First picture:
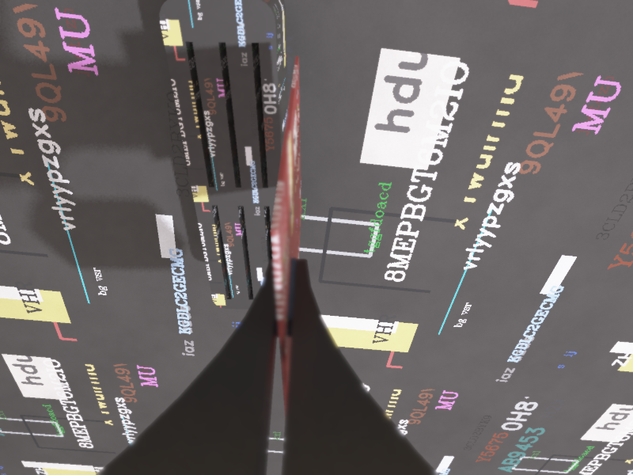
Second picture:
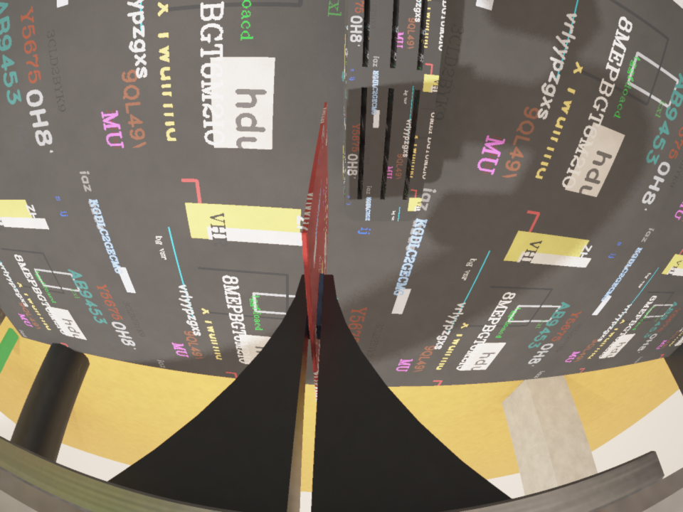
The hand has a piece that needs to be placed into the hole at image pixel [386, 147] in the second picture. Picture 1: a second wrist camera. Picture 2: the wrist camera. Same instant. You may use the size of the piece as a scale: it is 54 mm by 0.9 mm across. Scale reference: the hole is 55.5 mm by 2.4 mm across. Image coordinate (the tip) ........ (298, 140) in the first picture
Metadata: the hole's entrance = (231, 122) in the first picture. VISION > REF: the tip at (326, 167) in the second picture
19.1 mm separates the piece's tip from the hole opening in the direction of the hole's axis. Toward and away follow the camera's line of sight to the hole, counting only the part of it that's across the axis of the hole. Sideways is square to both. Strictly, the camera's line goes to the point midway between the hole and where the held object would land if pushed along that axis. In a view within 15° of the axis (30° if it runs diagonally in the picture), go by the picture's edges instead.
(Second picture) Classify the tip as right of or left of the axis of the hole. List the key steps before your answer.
Tip at (326, 167), hole at (386, 147)
Gap along the axis ≈ 19.1 mm
Pushed straight in, it lands at (327, 148)
Its miss has a component of 59.2 px left
Scale that way ≈ 2.24 px/mm
Offset = 59.2 / 2.24 = 26.4 mm
Answer: Left
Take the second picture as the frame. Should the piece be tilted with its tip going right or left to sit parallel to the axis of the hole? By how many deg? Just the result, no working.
1° left
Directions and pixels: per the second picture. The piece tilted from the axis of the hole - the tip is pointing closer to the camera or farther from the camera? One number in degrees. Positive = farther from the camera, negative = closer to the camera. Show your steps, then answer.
If it were straight, the piece would be seen about 26° from end-on
It's seen about 24° from end-on
Its tail end leans 26 - 24 = 2° closer to the camera, so its tip points farther from the camera
Answer: 2
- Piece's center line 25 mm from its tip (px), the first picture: (296, 178)
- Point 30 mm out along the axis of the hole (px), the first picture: (213, 155)
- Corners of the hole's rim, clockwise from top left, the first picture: (218, 42), (225, 42), (241, 187), (235, 187)
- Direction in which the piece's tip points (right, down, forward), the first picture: [0.00, -0.62, 0.79]
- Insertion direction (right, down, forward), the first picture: [0.02, -0.58, 0.82]
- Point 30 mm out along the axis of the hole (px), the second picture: (397, 179)
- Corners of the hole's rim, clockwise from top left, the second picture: (388, 88), (394, 88), (384, 199), (380, 199)
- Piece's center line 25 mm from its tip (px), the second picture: (324, 197)
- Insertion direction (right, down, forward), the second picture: [-0.02, -0.66, 0.75]
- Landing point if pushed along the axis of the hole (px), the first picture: (301, 121)
